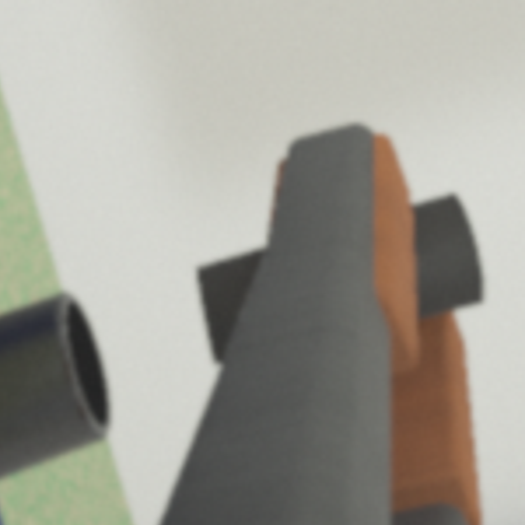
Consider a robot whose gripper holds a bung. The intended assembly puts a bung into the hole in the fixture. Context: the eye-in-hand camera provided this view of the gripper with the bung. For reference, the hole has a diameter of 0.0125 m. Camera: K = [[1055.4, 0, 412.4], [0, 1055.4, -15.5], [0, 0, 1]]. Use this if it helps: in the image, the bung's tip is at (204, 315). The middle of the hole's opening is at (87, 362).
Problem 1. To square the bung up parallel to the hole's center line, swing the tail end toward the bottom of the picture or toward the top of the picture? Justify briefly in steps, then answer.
Tip at (204, 315)
20 mm back along its center line: (391, 267)
If it were straight, that would be at (387, 248)
The difference has a component of 18.8 px toward the bottom of the picture
At about 9.65 px/mm, that's 18.8 / 9.65 = 1.9 mm
Its tail end leans asin(1.9 / 20) = 5° that way, so its tip points toward the top of the picture
So: Up
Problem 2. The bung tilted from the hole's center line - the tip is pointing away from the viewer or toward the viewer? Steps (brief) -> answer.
If it were straight, the bung would be seen about 83° from end-on
It's seen about 88° from end-on
Its tail end leans 88 - 83 = 5° away from the viewer, so its tip points toward the viewer
So: Toward
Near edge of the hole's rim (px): (73, 368)
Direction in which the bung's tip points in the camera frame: [-0.96, 0.19, -0.21]
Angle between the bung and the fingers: 104°
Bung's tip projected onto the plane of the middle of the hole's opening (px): (91, 356)
